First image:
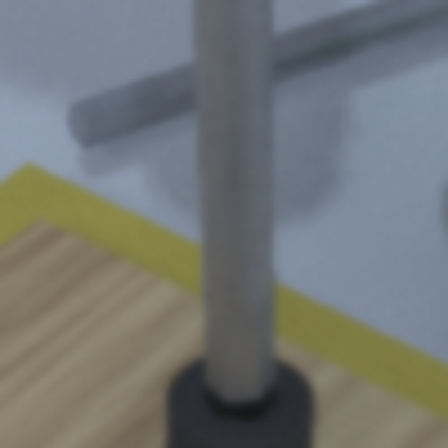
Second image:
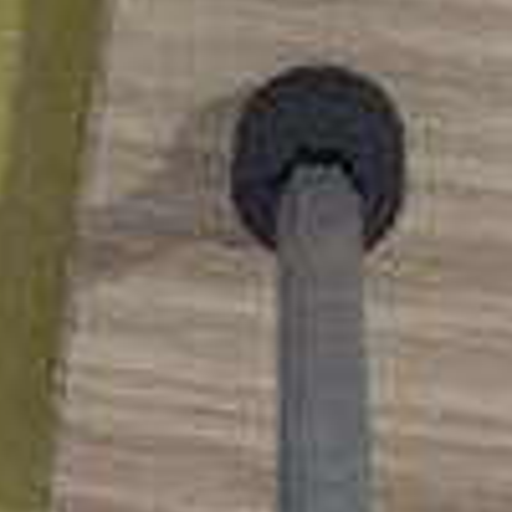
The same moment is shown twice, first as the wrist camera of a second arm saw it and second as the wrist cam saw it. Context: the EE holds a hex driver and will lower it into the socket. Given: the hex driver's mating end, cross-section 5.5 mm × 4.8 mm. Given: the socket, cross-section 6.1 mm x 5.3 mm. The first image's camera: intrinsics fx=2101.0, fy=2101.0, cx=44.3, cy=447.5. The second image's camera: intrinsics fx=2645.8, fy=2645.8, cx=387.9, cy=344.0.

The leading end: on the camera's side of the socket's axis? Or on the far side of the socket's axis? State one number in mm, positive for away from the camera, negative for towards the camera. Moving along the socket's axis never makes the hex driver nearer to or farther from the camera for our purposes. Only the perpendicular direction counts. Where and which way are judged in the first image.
0.0

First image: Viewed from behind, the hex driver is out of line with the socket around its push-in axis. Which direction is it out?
Counterclockwise

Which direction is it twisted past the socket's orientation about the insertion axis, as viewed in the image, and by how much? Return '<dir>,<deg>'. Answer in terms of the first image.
counterclockwise,10

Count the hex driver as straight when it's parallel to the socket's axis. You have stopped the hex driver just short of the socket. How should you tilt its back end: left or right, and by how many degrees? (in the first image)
Right, 3°

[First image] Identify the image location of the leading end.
(240, 383)

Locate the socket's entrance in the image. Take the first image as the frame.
(240, 395)

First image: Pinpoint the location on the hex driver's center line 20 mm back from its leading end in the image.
(236, 178)

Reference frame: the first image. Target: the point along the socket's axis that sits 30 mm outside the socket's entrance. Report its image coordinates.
(254, 75)

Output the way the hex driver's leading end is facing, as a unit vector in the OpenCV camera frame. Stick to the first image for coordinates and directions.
[0.08, 0.73, 0.68]

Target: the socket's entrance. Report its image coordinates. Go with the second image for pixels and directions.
(318, 188)

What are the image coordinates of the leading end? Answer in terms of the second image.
(318, 196)

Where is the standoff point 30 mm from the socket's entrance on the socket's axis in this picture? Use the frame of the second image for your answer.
(309, 400)

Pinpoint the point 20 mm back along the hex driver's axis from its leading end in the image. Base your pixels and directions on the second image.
(321, 344)

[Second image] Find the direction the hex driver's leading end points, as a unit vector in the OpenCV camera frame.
[-0.03, -0.50, 0.87]

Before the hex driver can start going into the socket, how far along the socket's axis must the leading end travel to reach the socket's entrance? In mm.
1.3 mm

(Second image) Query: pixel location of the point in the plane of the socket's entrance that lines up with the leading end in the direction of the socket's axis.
(319, 188)

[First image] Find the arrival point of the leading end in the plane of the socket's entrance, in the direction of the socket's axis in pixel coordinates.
(240, 395)

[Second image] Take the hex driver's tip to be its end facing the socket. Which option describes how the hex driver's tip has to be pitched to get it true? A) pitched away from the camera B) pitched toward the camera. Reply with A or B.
A

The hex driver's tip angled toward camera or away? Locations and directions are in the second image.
toward
